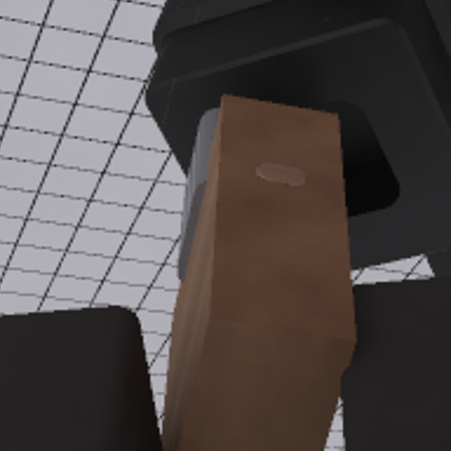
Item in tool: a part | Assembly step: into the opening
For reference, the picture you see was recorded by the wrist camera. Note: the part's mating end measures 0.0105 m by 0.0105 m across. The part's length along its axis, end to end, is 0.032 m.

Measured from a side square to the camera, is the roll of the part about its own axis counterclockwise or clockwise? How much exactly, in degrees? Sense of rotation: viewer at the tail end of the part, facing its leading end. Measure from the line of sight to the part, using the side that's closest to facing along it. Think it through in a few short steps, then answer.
Across its leading end, its midline runs from [195, 154] to [311, 174]
Square to the camera, that would run from [194, 163] to [313, 165]
So it's rolled about 11° clockwise
Answer: clockwise, 11 degrees
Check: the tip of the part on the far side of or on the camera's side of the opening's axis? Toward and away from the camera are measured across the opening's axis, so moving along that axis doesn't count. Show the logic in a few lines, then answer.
Leading end at [253, 164], opening at [318, 166]
Gap along the axis ≈ 3.5 mm
Pushed straight in, it lands at [260, 139]
Its miss has a component of 12.2 px towards the camera
Scale that way ≈ 9.18 px/mm
Offset = 12.2 / 9.18 = 1.3 mm
Answer: camera's side
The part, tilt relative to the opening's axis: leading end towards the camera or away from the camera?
away
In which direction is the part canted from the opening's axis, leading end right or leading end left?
left
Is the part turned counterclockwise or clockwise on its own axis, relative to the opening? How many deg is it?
clockwise, 36 degrees
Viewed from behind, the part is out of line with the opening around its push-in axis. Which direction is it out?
Clockwise
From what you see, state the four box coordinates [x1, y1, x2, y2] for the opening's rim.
[228, 94, 408, 233]
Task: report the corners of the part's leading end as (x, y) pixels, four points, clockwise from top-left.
[206, 104], [324, 125], [299, 221], [184, 202]
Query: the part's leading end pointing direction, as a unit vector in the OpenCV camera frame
[-0.01, -0.40, 0.92]
